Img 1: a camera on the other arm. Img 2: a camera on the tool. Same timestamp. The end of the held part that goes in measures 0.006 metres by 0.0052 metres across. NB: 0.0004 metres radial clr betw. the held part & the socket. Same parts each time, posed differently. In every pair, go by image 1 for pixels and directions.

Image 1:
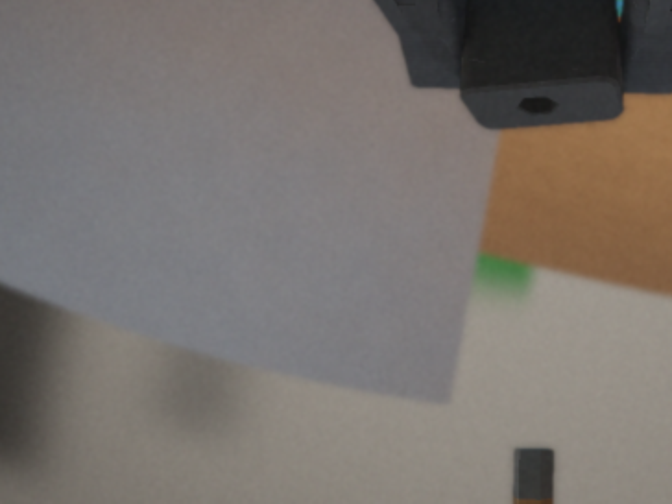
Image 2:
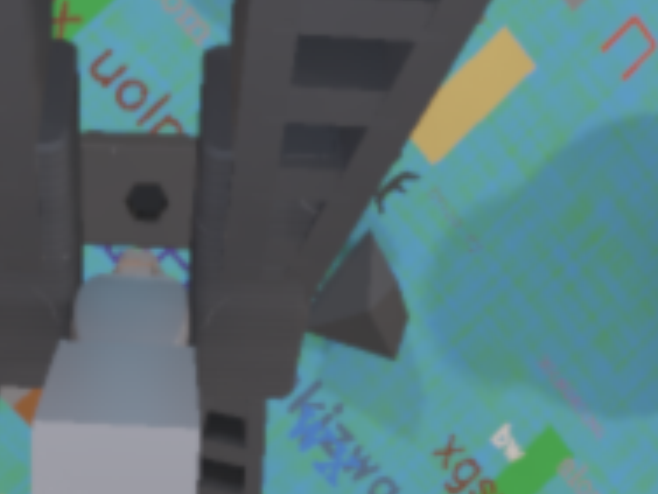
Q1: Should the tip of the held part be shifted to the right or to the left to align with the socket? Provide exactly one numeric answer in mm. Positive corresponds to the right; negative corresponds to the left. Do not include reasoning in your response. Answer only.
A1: 0.0
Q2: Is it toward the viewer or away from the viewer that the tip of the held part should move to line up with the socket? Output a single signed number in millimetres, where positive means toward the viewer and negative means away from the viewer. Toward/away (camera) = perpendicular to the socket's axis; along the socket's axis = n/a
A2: 0.0
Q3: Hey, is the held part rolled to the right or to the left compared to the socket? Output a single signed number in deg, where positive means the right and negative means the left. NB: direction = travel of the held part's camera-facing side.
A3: 0
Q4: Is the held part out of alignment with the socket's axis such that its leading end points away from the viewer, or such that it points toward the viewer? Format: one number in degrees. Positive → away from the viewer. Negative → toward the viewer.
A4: 0
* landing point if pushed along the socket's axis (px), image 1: (537, 106)

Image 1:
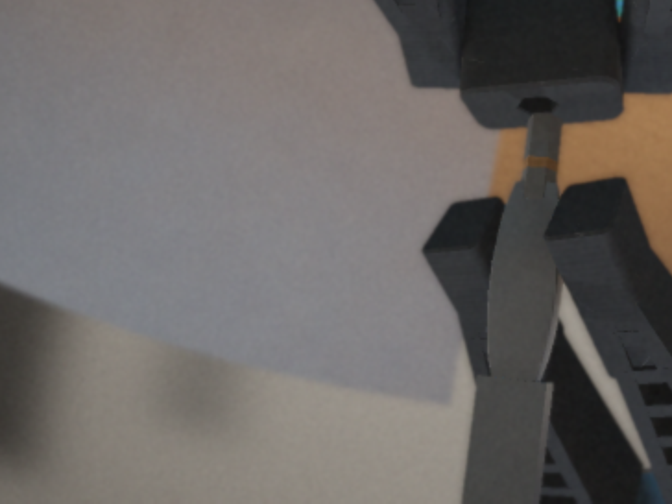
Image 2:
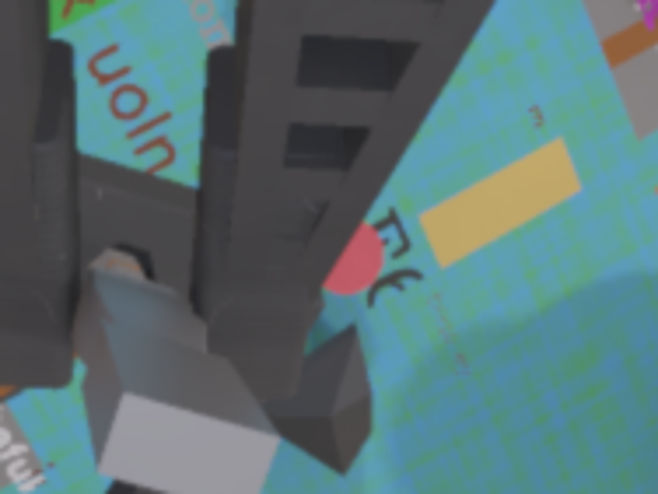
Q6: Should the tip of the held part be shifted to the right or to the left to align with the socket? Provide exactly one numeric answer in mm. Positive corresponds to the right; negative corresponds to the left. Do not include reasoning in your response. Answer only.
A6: -1.3
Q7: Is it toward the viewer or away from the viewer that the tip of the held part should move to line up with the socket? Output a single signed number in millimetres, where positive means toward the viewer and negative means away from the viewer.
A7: -0.2
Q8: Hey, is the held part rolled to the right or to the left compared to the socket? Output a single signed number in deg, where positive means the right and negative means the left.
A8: 1
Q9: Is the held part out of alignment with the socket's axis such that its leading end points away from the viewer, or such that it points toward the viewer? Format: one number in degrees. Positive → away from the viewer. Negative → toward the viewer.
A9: -4
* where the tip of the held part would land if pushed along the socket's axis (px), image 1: (545, 105)

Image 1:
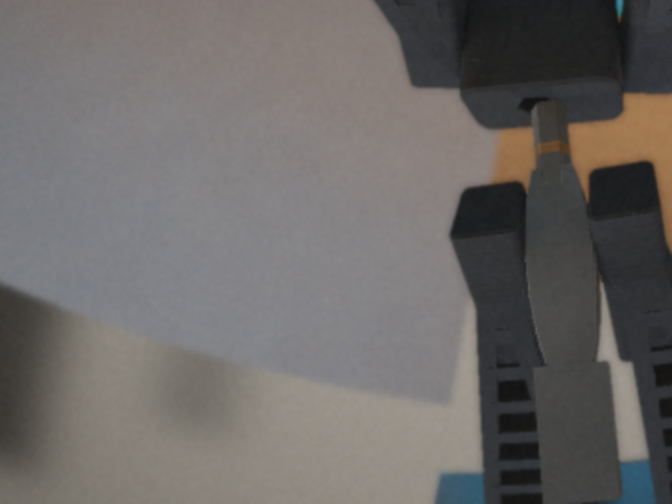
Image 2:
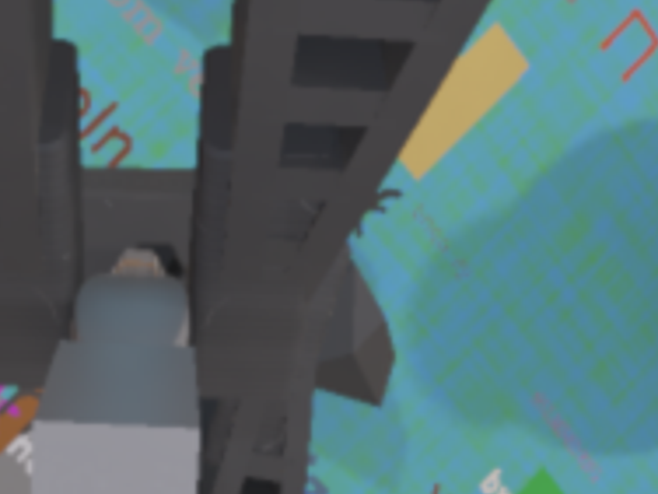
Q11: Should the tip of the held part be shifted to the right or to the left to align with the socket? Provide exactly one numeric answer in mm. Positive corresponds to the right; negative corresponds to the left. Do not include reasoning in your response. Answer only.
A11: -1.8
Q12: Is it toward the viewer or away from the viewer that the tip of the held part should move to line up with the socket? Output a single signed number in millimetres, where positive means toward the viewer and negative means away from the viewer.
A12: -0.3
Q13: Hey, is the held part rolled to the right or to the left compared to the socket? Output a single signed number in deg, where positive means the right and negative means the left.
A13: 0
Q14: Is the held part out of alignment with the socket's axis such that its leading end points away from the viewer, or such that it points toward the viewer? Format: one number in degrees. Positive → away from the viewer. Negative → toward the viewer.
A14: 1
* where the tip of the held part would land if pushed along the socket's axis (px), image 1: (548, 105)

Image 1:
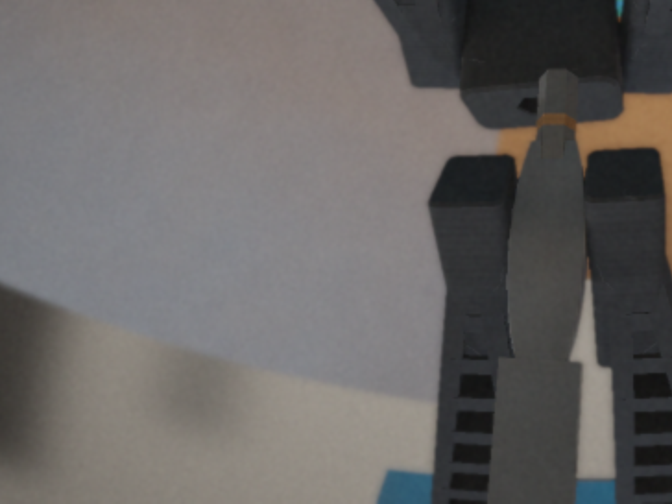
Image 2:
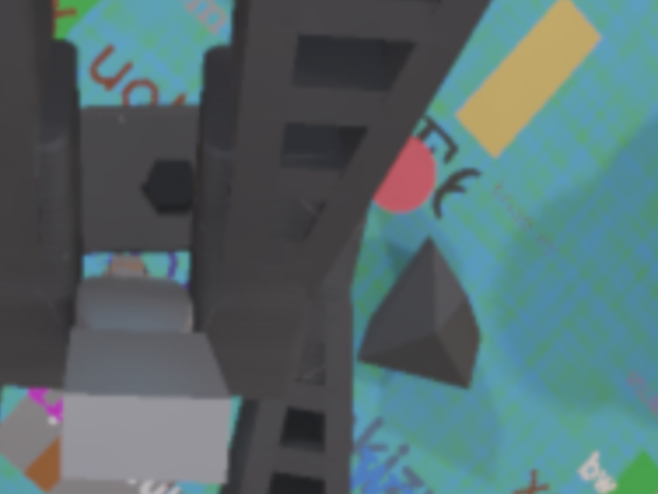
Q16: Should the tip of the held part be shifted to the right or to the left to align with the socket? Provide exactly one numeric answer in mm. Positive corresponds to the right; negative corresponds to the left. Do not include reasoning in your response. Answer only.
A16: -3.4
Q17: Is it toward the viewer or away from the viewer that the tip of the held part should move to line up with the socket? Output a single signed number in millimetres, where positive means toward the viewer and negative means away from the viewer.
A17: -10.6
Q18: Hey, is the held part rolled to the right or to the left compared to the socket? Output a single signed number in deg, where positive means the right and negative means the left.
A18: 4
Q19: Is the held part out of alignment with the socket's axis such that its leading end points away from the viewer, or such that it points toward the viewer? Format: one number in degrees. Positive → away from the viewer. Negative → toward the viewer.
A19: -1
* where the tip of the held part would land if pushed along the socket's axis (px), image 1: (558, 75)

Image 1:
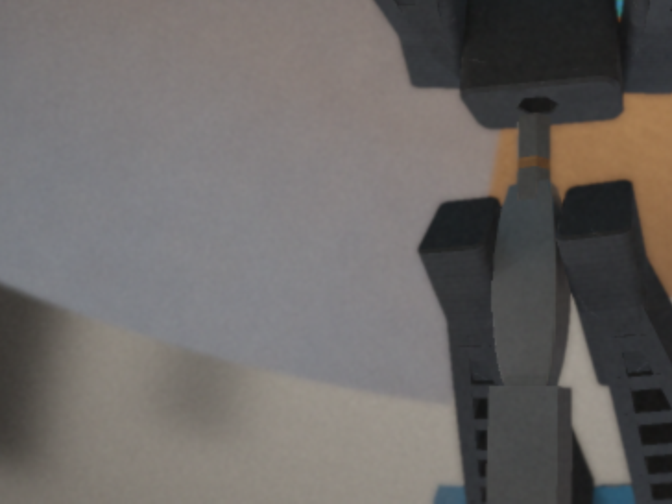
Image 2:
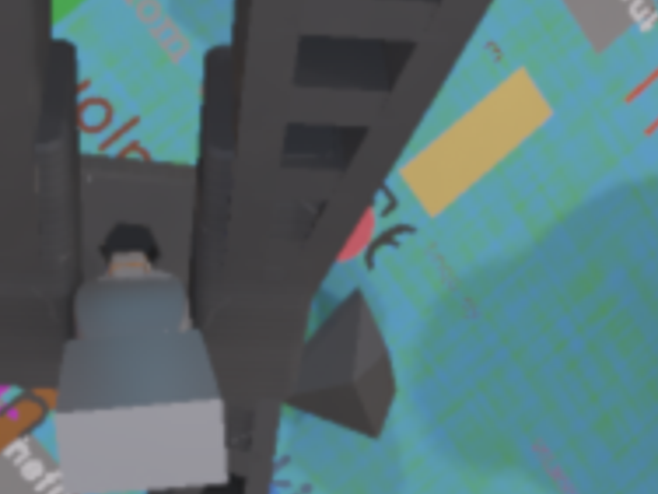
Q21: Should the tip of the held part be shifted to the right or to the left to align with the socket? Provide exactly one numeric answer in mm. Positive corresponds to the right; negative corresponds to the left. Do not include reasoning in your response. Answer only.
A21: 0.6
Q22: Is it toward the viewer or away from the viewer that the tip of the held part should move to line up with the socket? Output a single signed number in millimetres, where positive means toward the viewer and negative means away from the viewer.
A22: -2.0
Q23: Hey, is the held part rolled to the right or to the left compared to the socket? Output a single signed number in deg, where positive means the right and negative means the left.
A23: -11
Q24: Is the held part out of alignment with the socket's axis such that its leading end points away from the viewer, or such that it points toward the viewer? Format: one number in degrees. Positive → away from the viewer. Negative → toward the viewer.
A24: 0
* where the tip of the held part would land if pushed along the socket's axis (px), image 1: (534, 100)
